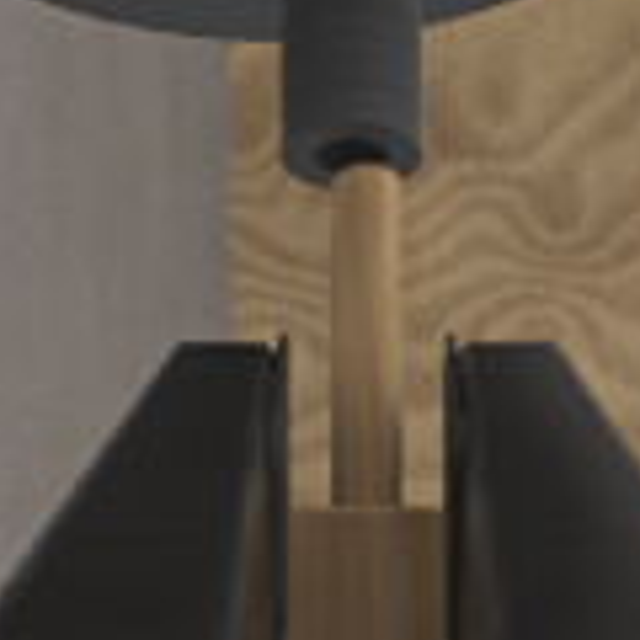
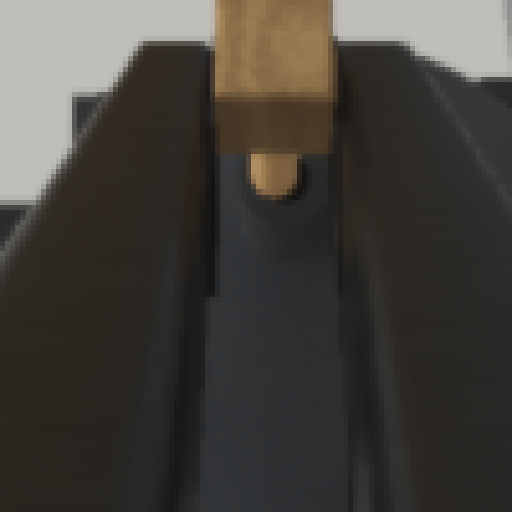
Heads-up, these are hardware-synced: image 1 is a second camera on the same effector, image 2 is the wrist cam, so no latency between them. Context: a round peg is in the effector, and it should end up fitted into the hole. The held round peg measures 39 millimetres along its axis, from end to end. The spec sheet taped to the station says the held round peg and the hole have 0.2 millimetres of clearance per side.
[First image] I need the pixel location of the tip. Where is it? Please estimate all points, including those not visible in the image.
[366, 175]
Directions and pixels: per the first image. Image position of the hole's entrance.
[351, 157]
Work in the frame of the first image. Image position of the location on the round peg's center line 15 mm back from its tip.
[366, 405]
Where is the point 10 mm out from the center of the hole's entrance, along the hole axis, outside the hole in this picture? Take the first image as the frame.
[350, 305]
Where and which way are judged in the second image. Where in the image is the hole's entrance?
[284, 177]
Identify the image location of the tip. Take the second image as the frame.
[274, 175]
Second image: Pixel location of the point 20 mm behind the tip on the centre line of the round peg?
[274, 112]
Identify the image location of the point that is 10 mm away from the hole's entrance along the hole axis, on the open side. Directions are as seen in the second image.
[285, 152]
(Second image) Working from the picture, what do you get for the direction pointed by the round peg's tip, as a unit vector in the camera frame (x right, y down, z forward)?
[0.01, 0.39, 0.92]
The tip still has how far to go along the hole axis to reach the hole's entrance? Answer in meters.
0.0013 m
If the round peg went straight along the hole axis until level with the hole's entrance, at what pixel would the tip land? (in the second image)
[274, 178]
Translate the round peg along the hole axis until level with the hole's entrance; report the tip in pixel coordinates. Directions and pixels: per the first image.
[366, 156]
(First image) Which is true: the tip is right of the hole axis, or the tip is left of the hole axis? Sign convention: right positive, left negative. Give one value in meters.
0.0009
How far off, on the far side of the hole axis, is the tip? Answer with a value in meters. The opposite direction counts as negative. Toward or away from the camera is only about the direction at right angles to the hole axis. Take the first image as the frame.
-0.0001
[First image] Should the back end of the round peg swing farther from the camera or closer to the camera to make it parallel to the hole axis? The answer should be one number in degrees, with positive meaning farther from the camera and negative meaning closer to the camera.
-2
